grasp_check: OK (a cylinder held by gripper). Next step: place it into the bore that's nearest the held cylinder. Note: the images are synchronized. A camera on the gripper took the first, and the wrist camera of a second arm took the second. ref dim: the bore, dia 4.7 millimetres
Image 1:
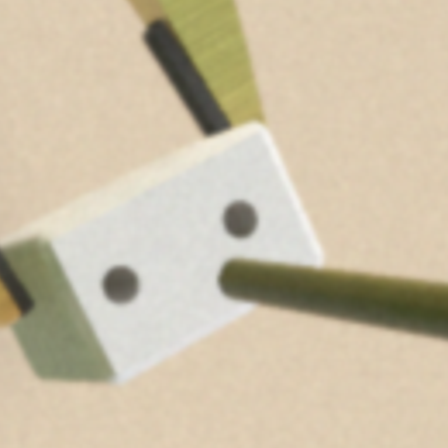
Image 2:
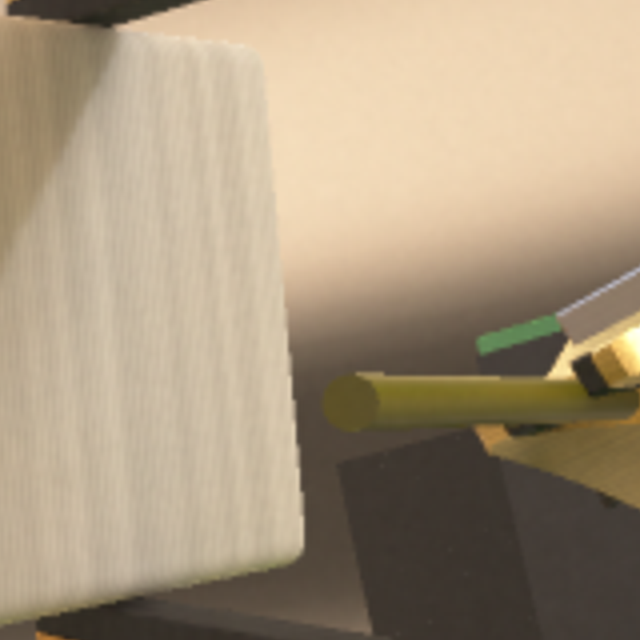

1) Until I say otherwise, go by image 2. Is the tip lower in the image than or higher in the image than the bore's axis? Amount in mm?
higher, 3 mm
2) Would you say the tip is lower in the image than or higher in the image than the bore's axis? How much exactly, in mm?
higher, 3 mm
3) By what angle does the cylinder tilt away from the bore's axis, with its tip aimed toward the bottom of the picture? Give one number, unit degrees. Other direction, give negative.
-2
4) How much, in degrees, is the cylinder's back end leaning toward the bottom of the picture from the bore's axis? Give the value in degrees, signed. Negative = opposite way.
2
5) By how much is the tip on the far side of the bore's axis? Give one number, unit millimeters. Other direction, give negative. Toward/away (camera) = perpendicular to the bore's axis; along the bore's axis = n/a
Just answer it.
2
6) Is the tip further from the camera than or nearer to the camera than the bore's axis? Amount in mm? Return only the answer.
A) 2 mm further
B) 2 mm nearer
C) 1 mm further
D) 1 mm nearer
A
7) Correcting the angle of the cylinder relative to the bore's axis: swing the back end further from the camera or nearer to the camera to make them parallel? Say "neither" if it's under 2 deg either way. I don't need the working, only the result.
nearer
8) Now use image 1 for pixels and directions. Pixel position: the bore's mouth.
[121, 285]
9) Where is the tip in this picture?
[237, 279]
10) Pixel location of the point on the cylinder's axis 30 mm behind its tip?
[394, 303]
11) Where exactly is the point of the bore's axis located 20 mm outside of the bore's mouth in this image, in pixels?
[187, 275]
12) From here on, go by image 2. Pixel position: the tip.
[350, 402]
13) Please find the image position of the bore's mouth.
[177, 462]
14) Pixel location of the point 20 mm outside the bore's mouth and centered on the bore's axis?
[340, 440]
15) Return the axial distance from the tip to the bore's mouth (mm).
25 mm
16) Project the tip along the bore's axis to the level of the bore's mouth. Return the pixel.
[148, 424]
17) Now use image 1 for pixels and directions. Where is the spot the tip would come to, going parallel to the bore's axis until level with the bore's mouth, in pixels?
[147, 290]
